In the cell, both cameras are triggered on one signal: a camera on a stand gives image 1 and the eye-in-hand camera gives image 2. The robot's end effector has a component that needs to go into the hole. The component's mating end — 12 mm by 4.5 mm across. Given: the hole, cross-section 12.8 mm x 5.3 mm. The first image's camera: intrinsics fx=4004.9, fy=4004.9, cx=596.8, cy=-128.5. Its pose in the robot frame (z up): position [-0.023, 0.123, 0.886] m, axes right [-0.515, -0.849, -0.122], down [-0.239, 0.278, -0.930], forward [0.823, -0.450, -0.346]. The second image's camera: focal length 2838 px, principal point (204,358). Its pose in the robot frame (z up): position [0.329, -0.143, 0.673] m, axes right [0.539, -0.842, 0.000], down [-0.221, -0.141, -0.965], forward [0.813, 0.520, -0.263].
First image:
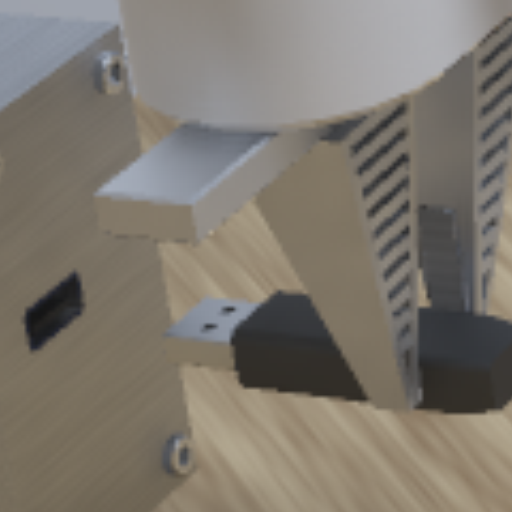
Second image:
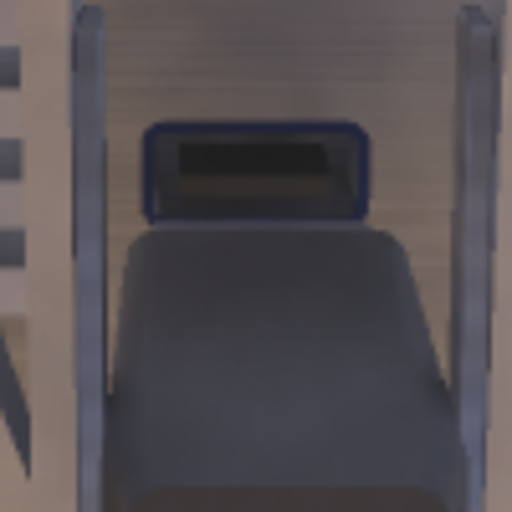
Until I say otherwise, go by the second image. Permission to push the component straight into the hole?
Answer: Yes. It's lined up and straight, so push it straight in.
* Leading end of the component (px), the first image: (185,329)
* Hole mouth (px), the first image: (54,311)
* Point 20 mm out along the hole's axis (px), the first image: (171,326)
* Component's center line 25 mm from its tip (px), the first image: (338,347)
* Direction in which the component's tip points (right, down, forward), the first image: [-0.89, -0.05, 0.45]
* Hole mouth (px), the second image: (255,175)
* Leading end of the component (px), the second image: (261,261)
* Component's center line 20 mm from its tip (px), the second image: (269,356)
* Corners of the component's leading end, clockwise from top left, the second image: (151,221), (371,221), (369,301), (151,301)
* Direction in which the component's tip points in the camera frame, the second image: [0.00, -0.26, 0.96]
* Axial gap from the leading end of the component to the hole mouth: 22.4 mm
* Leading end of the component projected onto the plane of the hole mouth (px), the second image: (254,178)
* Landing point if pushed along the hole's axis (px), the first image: (54,313)
